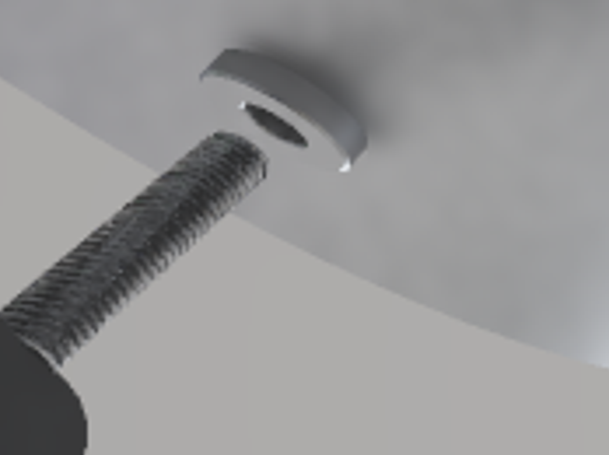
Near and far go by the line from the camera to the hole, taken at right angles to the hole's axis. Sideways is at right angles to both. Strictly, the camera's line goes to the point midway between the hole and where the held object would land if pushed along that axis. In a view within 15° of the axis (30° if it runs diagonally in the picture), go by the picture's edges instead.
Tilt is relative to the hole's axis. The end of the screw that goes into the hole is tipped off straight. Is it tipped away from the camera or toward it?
away

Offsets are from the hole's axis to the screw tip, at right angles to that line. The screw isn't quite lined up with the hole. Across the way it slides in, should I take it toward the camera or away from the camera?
away

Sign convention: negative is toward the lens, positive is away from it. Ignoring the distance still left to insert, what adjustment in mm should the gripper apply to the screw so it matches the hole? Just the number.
1.9
